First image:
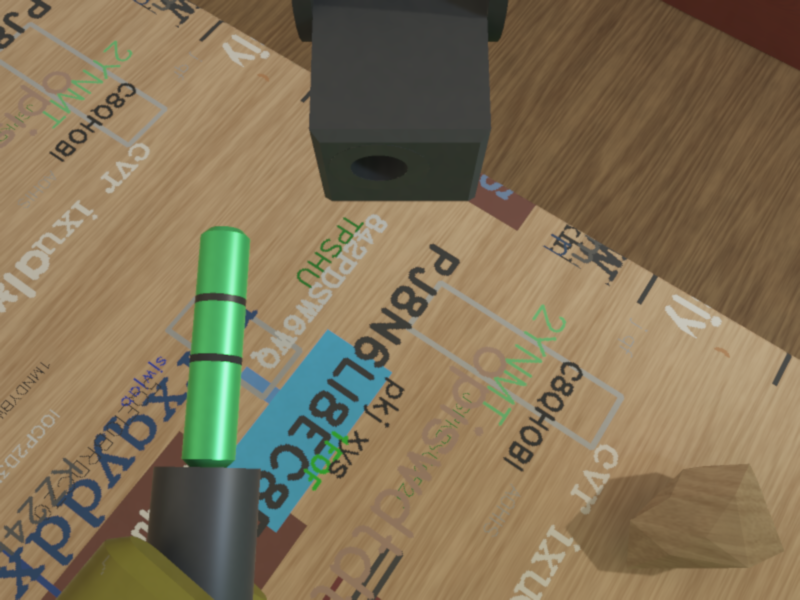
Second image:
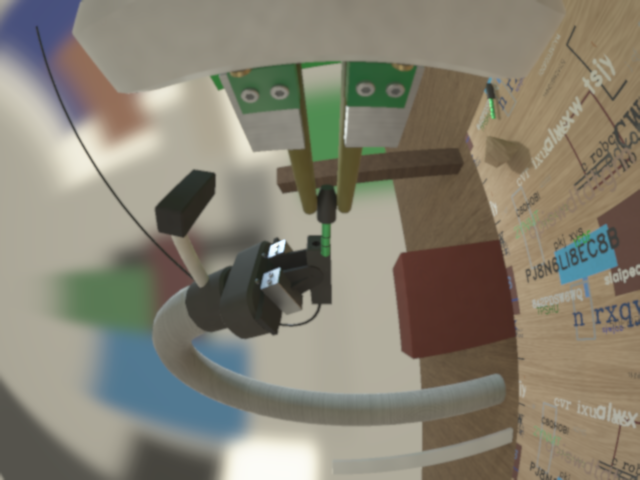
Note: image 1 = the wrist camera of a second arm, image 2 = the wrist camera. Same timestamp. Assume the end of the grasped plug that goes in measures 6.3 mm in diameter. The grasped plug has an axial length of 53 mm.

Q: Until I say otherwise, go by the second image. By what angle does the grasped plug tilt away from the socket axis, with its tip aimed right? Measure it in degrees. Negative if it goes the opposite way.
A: -3
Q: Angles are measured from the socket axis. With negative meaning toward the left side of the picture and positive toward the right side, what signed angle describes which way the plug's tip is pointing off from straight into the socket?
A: -3°
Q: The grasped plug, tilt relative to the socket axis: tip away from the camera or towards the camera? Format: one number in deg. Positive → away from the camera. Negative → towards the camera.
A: 1
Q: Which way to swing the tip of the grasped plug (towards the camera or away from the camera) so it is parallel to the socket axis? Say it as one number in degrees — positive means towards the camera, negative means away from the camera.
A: 1
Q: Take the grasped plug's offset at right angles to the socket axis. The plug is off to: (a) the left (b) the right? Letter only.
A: b
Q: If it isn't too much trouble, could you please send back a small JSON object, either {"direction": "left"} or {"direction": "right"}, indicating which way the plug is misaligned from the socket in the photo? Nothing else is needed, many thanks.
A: {"direction": "right"}
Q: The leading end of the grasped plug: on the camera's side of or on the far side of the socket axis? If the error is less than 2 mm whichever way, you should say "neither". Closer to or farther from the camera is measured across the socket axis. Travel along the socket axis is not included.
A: camera's side
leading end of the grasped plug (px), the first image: (226, 231)
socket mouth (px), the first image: (379, 168)
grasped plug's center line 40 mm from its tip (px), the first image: (201, 554)
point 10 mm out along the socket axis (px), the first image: (378, 244)
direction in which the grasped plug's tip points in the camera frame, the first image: [0.02, -0.97, 0.23]
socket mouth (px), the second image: (316, 243)
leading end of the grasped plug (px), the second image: (325, 254)
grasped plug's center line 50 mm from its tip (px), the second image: (327, 191)
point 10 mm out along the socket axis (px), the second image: (315, 233)
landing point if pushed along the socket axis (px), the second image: (325, 260)
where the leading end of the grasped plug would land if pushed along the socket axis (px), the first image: (228, 192)
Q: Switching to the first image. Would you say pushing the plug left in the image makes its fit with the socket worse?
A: Yes
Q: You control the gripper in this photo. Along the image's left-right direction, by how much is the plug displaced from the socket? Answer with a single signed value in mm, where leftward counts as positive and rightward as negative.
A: +19 mm
